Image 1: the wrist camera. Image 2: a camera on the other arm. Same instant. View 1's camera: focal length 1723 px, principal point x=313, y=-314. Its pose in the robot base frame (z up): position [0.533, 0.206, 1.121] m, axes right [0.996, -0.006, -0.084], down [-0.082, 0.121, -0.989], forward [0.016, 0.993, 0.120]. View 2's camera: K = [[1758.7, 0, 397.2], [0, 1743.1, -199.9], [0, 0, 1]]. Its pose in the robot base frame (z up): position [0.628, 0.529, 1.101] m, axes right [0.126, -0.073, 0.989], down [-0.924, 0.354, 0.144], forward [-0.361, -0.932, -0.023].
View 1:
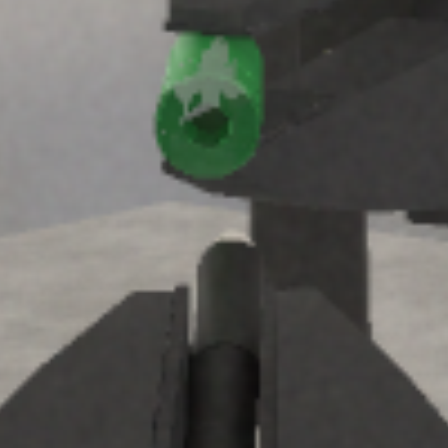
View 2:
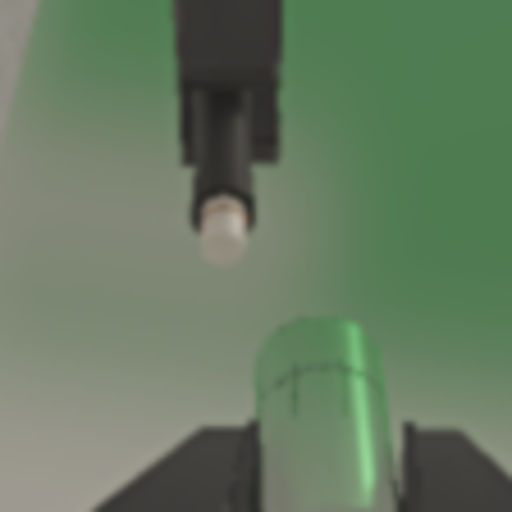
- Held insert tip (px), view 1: x=233, y=250
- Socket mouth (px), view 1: x=207, y=126
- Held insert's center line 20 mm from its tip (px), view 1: x=227, y=334
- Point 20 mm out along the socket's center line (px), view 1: x=198, y=189
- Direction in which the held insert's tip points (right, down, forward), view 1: [-0.02, -0.05, 1.00]
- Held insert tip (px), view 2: x=223, y=250
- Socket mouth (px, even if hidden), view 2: x=317, y=364
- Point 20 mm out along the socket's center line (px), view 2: x=306, y=234
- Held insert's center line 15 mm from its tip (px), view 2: x=222, y=163
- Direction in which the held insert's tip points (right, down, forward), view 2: [0.10, 0.37, -0.92]
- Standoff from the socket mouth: 13.4 mm
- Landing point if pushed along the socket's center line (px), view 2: x=224, y=339
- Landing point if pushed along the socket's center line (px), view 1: x=236, y=203

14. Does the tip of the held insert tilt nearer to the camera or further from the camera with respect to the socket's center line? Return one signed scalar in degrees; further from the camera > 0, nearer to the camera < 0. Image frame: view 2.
0

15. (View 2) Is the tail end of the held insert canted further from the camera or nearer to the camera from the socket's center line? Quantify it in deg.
0°

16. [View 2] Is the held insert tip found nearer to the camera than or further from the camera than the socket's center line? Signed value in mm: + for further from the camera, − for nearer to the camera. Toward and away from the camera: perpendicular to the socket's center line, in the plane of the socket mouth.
-3.6

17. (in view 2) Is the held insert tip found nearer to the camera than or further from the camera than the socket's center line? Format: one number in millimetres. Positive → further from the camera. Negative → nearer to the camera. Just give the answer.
-3.6

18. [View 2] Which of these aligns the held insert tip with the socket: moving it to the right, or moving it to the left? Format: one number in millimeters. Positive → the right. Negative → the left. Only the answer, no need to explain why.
8.4

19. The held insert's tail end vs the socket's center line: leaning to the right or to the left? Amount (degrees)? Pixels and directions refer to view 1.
0°
